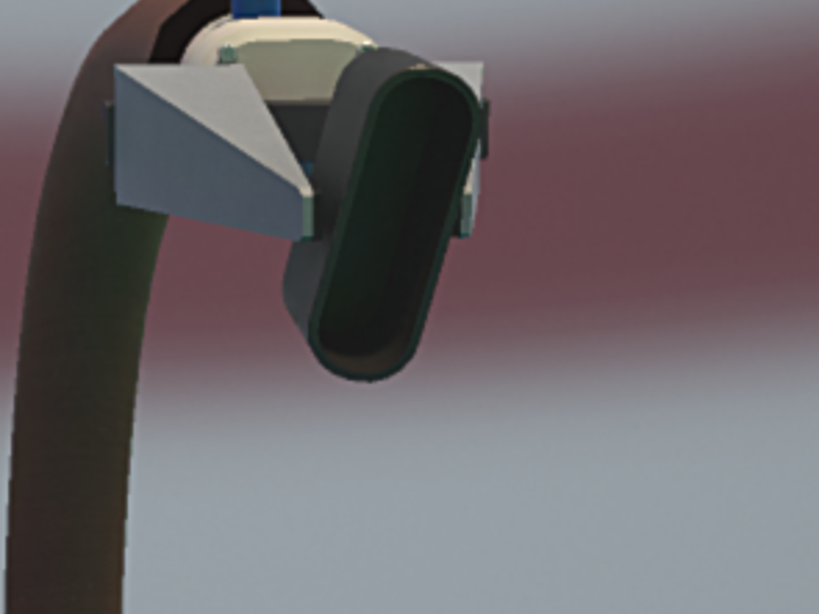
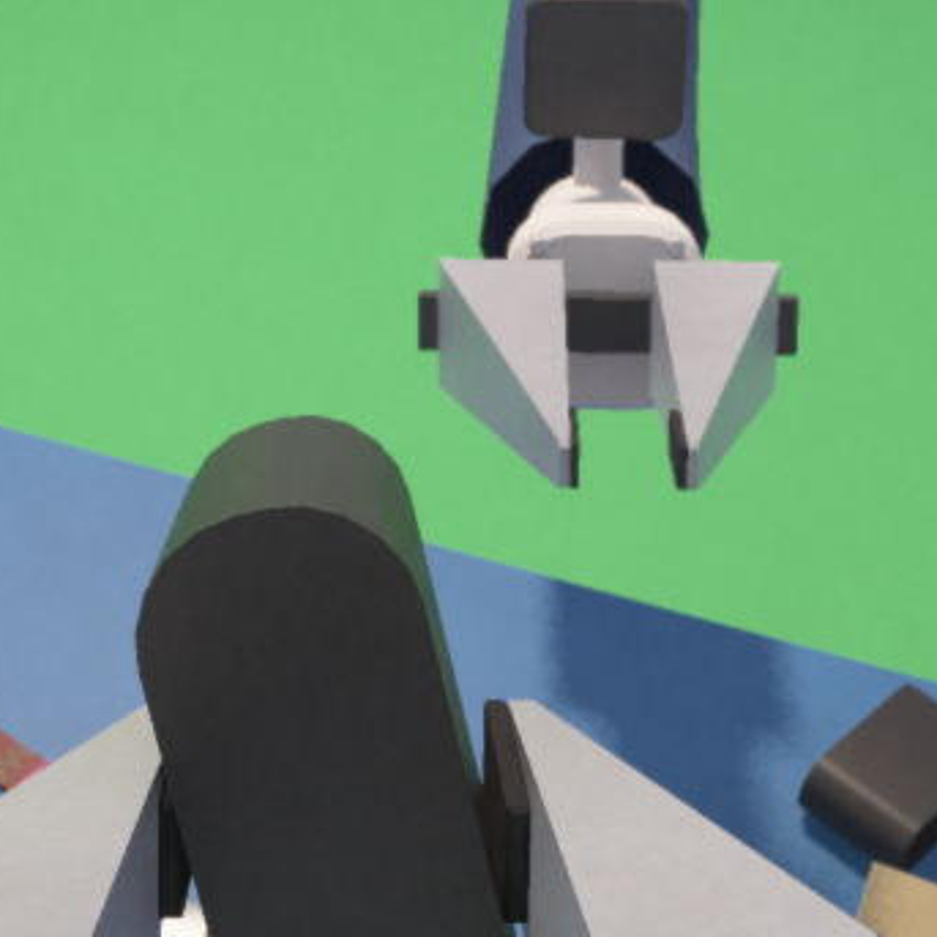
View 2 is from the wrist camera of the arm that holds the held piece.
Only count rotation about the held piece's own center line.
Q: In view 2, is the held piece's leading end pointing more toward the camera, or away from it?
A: away

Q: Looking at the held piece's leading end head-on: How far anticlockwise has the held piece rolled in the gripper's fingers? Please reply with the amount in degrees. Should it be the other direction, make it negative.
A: -14.7
